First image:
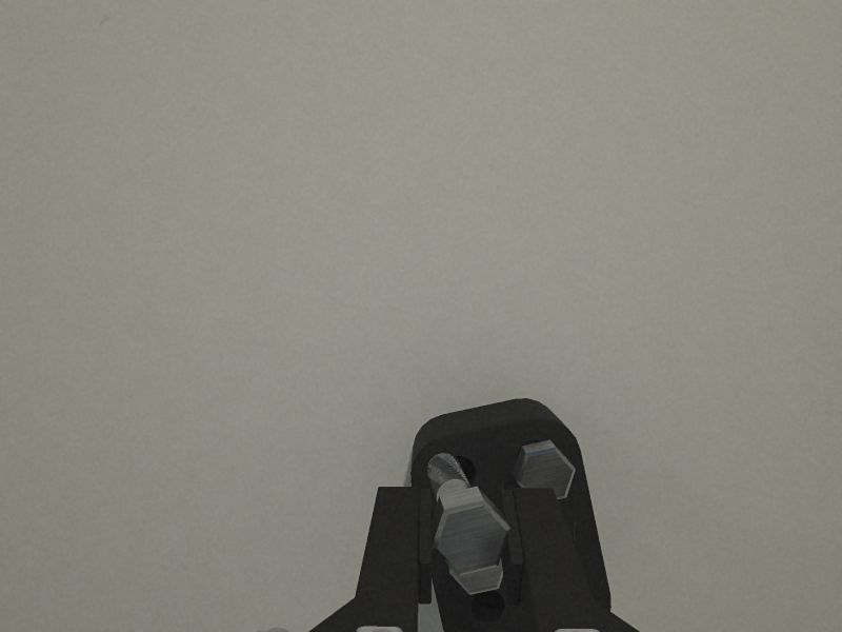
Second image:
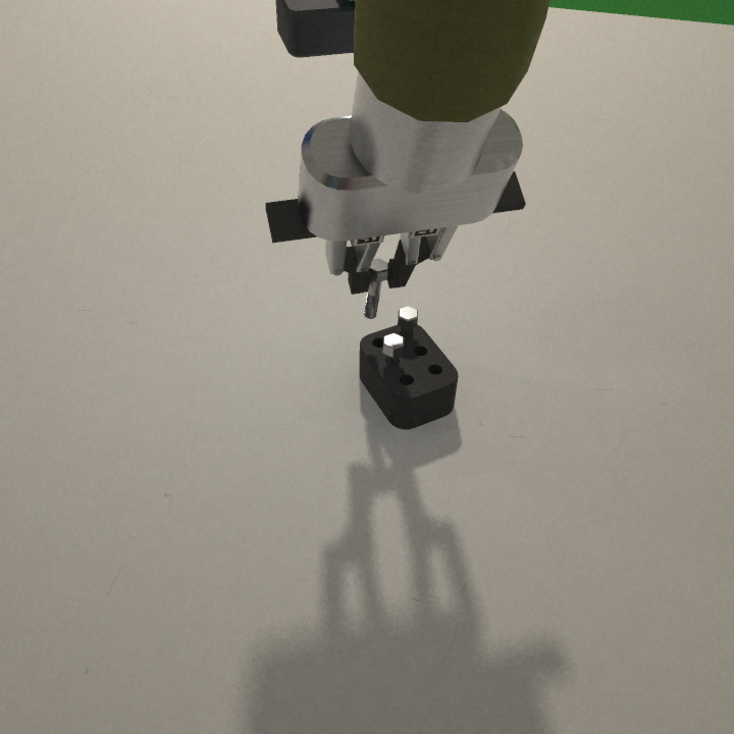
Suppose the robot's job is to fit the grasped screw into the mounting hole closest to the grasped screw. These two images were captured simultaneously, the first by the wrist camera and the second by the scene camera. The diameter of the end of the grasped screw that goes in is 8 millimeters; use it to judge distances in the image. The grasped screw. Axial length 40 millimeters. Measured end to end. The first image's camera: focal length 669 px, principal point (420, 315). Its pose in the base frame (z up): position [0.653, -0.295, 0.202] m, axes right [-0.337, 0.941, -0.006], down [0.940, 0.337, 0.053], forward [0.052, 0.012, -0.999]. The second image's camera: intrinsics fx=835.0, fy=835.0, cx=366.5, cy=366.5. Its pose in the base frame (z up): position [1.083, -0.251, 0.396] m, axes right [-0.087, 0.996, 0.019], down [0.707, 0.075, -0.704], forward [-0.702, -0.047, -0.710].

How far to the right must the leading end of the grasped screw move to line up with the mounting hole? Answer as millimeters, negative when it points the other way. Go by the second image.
6.2

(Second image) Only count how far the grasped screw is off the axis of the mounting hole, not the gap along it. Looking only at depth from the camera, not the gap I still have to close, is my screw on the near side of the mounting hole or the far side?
It's on the far side.

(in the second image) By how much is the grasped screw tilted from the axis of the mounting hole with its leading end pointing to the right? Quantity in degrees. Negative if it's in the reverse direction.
-6

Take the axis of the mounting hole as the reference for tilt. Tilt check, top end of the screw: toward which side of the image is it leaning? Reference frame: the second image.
Right
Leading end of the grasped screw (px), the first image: (443, 468)
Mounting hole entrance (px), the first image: (459, 472)
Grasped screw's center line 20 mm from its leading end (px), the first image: (455, 498)
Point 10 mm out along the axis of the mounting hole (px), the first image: (461, 484)
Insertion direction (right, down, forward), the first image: [0.01, -0.05, 1.00]
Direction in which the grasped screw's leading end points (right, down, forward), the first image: [-0.09, -0.08, 0.99]
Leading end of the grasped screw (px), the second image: (370, 315)
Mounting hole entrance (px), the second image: (379, 342)
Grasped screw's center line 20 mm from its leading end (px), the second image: (374, 290)
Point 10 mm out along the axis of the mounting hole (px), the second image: (379, 331)
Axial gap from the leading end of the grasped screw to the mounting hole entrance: 18.8 mm
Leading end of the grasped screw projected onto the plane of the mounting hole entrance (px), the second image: (369, 337)
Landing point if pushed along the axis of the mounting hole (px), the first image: (441, 448)
